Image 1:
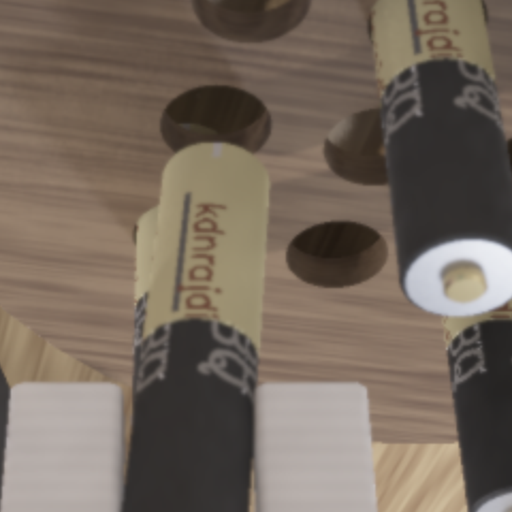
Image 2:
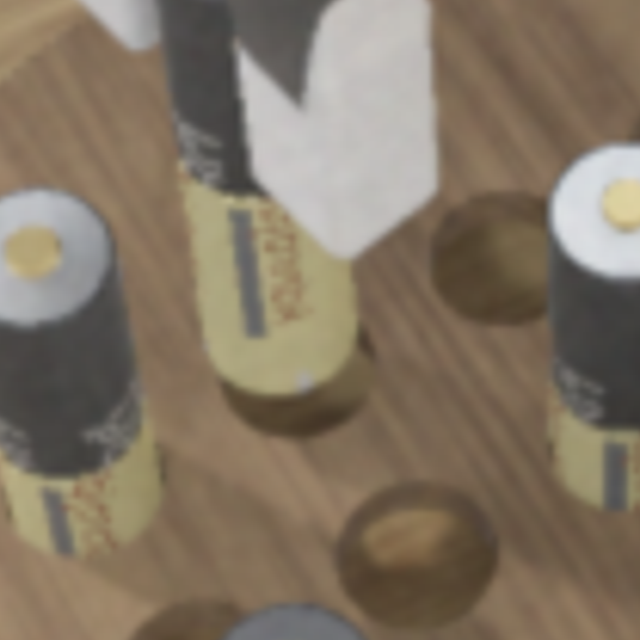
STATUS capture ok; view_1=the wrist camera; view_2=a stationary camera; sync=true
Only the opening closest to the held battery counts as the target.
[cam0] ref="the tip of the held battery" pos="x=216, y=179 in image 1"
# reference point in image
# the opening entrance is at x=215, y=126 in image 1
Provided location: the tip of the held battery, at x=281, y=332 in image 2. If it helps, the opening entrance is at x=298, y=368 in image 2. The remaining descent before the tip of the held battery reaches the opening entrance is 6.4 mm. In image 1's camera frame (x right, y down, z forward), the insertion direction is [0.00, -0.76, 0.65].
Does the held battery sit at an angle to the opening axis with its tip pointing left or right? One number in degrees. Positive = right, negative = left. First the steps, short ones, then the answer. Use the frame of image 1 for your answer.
Tip at x=216, y=179
30 mm back along its center line: x=194, y=419
If it were straight, that would be at x=220, y=430
The difference has a component of 26.0 px left
At about 11.61 px/mm, that's 26.0 / 11.61 = 2.2 mm
Its rear end leans asin(2.2 / 30) = 4° that way, so its tip points right
=> 4
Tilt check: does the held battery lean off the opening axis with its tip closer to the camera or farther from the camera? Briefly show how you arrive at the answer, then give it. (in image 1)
Tip at x=216, y=179
30 mm back along its center line: x=194, y=419
If it were straight, that would be at x=220, y=430
The difference has a component of 11.0 px closer to the camera
At about 6.71 px/mm, that's 11.0 / 6.71 = 1.6 mm
Its rear end leans asin(1.6 / 30) = 3° that way, so its tip points farther from the camera
=> Farther
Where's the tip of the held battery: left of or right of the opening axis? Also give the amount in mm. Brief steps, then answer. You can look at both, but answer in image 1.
Tip at x=216, y=179, opening at x=215, y=126
Gap along the axis ≈ 6.4 mm
Pushed straight in, it lands at x=215, y=133
Its miss has a component of 0.3 px left
Scale that way ≈ 9.94 px/mm
Offset = 0.3 / 9.94 = 0.0 mm
=> 0.0 mm
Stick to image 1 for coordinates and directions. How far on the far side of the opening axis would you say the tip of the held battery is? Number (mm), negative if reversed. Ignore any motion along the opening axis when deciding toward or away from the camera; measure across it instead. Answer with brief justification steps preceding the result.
Image 1: tip at x=216, y=179, opening at x=215, y=126
Image 2: tip at x=281, y=332, opening at x=298, y=368
Let g be the gap along the axis, d the offset away from image 1's camera, and s the offset to the right in image 1
s ≈ 0.0 mm
In image 1 it looks 5.2 mm out along the axis: 0.7 g + 0.71 d = 5.2
In image 2 it looks 2.6 mm out along the axis: 0.48 g - 0.5 d - 0.73 s = 2.6
Solving: g = 6.4 mm, d = 1.0 mm
=> 1.0
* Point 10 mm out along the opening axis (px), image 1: x=216, y=198
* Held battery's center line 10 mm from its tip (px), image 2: x=270, y=249
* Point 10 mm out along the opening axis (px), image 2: x=289, y=299
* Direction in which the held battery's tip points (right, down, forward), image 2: [-0.01, 0.67, 0.74]
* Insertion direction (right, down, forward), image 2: [-0.03, 0.60, 0.80]
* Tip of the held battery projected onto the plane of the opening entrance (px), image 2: x=286, y=376
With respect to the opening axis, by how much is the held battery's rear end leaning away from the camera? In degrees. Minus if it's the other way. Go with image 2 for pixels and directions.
5
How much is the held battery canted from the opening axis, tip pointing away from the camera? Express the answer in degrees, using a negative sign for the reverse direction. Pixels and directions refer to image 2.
-5
